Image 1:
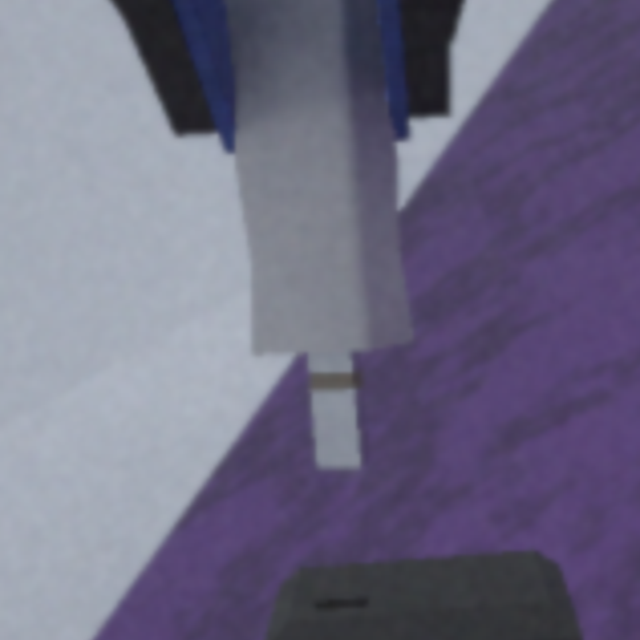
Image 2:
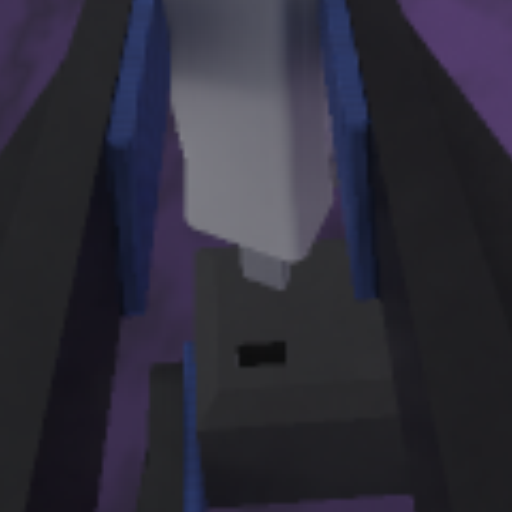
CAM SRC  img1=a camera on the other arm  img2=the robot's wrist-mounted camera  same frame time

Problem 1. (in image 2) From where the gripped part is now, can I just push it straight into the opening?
No. Tilt the gripped part's tail end 5 degrees toward the viewer, pivoting on its tip. Turn it 27 degrees anticlockwise, as seen from its tail end. Shift the gripped part 1.0 mm to the left and 0.8 mm toward the viewer. Then push it straight in.
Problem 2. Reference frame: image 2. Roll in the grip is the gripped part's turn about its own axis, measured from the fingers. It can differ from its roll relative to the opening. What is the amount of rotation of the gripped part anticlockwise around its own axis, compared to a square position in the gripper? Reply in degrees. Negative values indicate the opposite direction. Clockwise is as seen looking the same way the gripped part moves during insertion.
-27
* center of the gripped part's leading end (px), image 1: [343, 465]
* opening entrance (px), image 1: [341, 603]
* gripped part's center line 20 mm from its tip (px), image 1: [320, 197]
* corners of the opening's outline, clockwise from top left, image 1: [314, 601], [369, 597], [369, 606], [312, 610]
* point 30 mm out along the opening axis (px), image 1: [306, 203]
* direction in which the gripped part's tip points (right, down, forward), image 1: [0.08, 1.00, 0.03]
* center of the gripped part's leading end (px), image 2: [266, 277]
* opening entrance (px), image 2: [261, 354]
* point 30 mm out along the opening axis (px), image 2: [241, 140]
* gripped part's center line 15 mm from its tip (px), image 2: [255, 153]
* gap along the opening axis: 10.3 mm
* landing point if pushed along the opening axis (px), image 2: [272, 344]
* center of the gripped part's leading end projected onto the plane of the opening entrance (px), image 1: [355, 599]
